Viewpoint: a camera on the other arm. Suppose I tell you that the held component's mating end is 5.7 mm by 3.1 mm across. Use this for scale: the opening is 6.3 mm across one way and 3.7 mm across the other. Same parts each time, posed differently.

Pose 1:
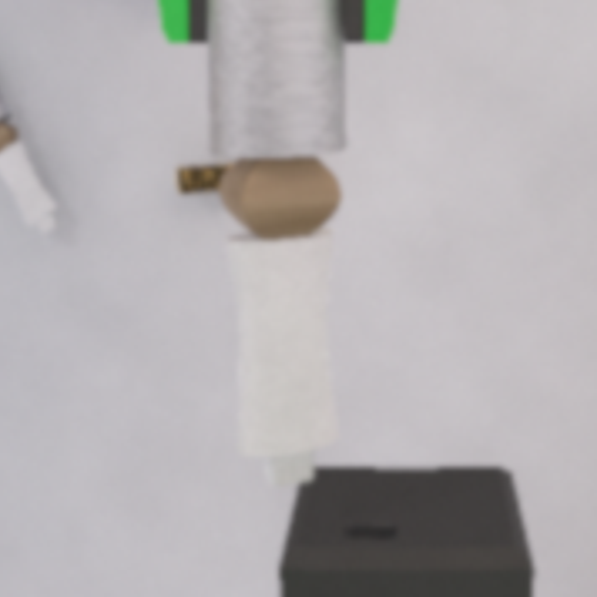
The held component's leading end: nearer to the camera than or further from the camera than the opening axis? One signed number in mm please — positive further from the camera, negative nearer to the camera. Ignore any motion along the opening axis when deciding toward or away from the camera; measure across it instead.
1.9
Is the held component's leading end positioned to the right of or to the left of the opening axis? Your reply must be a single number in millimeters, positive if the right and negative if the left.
-9.9
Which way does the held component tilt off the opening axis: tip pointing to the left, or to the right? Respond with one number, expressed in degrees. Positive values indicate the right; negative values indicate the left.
0
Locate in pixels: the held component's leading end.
(290, 479)
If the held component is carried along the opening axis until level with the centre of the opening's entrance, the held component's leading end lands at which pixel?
(292, 525)
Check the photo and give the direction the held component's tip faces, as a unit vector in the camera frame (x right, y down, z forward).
[0.01, 1.00, 0.07]

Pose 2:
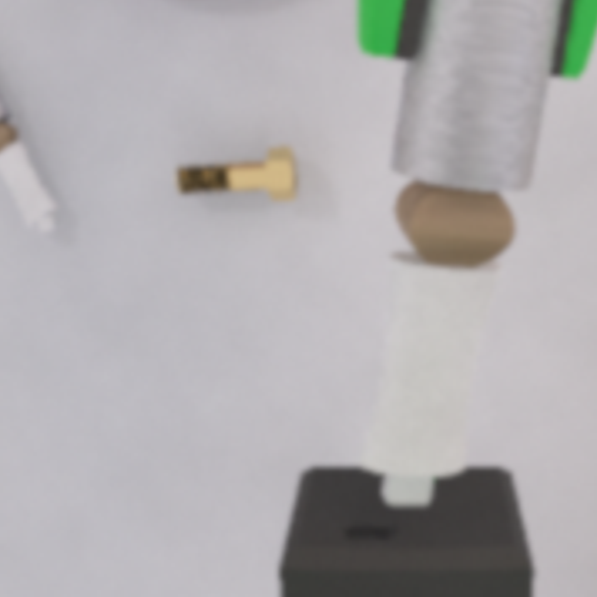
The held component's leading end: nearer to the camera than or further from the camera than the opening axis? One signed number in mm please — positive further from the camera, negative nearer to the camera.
0.1
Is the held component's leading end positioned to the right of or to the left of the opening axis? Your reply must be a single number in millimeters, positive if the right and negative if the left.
4.5
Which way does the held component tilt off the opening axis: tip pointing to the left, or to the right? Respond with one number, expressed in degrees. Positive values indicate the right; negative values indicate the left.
-8
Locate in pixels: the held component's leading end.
(405, 498)
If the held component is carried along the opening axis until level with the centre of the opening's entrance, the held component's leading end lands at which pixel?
(405, 530)
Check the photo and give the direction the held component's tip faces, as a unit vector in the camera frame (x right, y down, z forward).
[-0.15, 0.98, 0.12]

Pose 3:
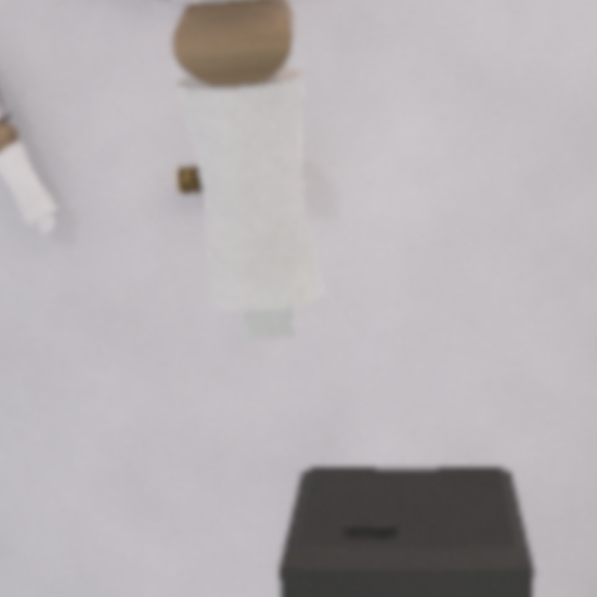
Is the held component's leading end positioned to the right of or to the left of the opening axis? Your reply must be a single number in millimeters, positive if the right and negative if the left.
-11.4
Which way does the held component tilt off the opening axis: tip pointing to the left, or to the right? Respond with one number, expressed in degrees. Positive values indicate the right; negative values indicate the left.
4
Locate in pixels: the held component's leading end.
(271, 331)
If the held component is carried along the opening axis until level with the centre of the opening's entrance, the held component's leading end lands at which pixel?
(280, 530)
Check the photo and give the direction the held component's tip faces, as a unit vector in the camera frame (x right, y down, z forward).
[0.05, 0.94, 0.35]

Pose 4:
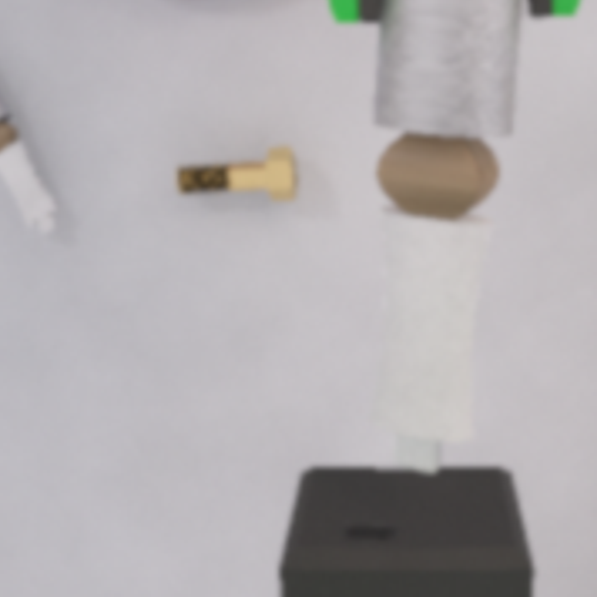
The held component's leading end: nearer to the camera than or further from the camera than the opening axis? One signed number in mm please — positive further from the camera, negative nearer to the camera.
0.2
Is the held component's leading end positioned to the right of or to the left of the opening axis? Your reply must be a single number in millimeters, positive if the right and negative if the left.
5.9
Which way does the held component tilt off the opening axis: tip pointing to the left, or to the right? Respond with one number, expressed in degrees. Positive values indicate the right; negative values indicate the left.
-4
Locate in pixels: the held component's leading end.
(417, 464)
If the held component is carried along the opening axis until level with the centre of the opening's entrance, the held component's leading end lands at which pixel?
(417, 530)
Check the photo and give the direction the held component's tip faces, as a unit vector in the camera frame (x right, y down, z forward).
[-0.07, 0.99, 0.08]

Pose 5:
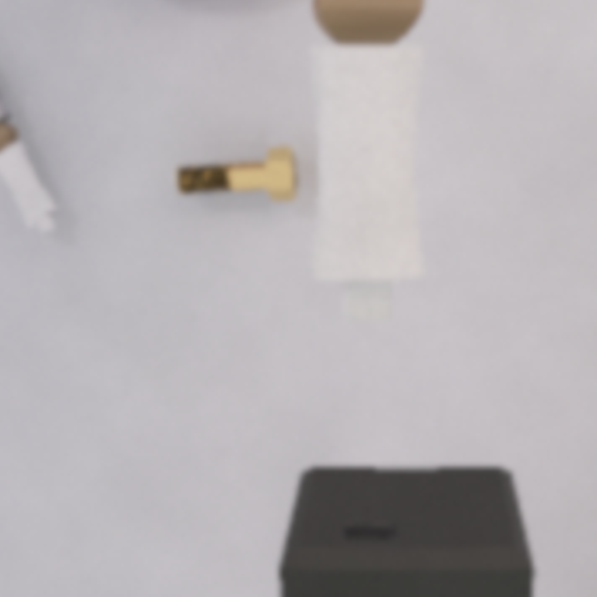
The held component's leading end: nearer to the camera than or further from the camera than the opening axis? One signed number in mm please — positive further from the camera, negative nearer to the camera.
-0.3
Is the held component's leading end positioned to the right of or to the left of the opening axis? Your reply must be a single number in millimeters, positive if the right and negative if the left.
0.0
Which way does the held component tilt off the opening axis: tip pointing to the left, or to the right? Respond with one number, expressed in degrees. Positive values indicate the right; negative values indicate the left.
0
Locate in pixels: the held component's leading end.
(367, 317)
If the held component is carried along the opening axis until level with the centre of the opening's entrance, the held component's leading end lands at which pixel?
(370, 532)
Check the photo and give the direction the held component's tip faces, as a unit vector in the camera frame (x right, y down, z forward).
[0.00, 1.00, 0.00]

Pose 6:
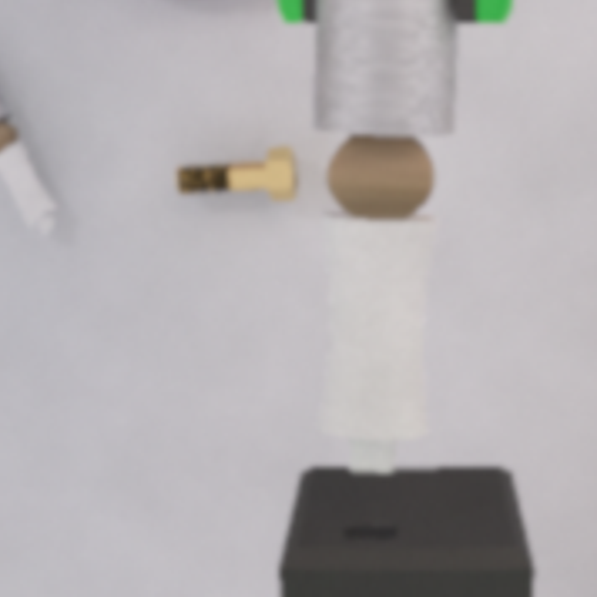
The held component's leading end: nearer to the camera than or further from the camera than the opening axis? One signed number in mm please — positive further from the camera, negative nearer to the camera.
0.1
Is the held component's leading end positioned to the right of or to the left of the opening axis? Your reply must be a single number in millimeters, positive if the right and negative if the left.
0.3
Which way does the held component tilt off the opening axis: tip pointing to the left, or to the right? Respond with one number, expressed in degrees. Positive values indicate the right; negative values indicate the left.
-2
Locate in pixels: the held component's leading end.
(371, 466)
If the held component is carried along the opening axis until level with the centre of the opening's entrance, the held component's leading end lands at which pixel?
(372, 530)
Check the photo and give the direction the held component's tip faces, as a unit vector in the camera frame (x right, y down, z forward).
[-0.04, 1.00, 0.05]

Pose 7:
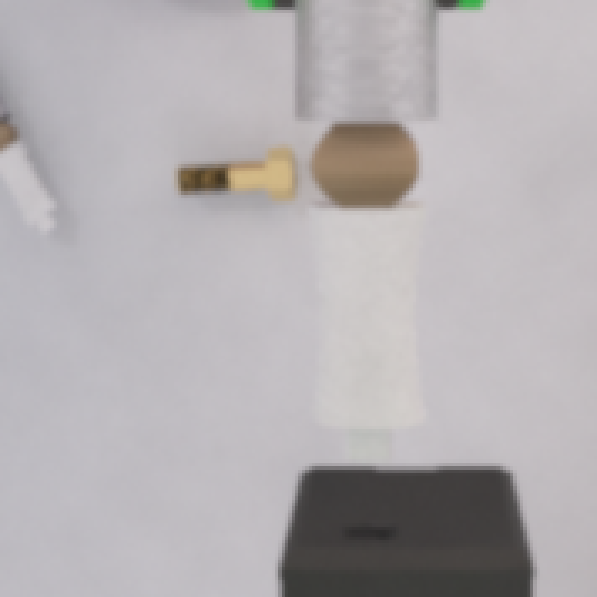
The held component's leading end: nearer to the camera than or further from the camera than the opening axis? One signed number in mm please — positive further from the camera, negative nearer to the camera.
0.0
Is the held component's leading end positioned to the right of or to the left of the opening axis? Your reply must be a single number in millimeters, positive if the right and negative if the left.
0.0
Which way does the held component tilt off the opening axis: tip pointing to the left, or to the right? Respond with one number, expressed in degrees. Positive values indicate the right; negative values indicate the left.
0
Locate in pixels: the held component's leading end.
(369, 456)
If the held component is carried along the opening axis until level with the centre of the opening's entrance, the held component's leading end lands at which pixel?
(370, 531)
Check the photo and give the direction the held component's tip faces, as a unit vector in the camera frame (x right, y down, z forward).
[0.00, 1.00, 0.07]
